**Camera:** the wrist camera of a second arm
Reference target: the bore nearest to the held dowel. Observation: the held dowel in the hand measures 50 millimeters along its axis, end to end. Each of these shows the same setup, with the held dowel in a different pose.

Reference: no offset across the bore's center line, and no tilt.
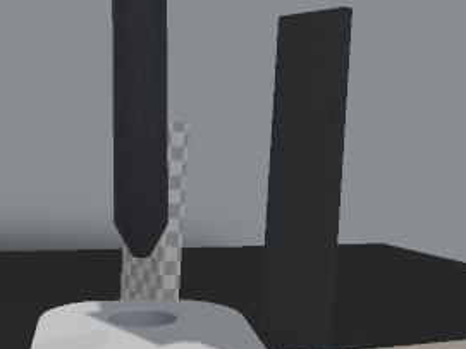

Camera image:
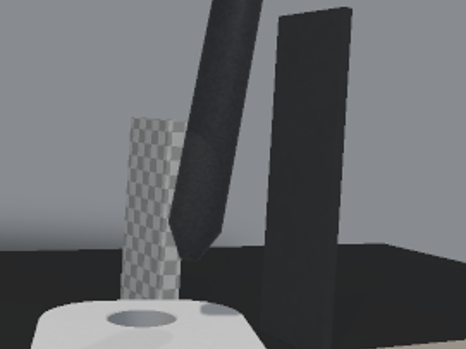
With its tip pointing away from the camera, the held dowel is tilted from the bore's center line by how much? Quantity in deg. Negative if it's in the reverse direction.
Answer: -17
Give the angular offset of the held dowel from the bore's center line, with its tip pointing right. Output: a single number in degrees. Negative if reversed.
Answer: -12
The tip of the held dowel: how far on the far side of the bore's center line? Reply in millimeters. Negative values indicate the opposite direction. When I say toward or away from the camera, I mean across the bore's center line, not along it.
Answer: 0
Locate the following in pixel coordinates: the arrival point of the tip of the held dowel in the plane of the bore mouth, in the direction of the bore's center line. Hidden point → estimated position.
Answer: [188, 316]
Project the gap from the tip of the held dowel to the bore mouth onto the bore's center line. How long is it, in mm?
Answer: 6 mm

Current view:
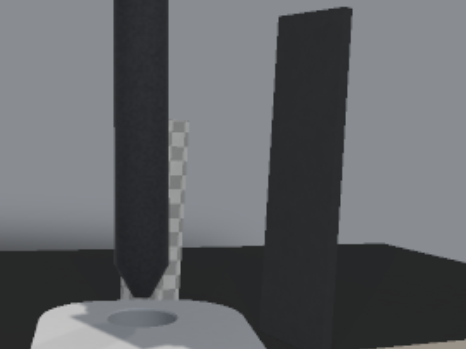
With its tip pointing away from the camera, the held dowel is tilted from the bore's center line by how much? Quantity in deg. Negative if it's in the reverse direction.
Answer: 0
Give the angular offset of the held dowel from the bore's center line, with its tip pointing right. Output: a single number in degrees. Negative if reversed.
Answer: 0
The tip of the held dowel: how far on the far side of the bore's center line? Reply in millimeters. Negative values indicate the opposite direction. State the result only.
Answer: 0
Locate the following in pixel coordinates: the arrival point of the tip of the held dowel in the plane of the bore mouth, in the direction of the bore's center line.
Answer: [142, 317]
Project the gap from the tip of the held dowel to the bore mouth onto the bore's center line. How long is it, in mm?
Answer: 2 mm

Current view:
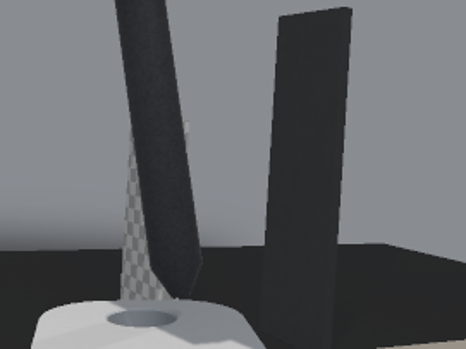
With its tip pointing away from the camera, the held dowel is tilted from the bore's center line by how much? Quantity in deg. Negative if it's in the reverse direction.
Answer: -7
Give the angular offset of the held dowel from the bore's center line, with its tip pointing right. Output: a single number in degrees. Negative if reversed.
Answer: 7
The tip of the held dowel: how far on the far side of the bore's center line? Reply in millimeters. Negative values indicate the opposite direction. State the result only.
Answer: 3
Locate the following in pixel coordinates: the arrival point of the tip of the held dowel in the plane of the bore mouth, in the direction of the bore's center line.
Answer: [180, 309]
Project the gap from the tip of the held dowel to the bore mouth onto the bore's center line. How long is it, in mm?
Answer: 1 mm
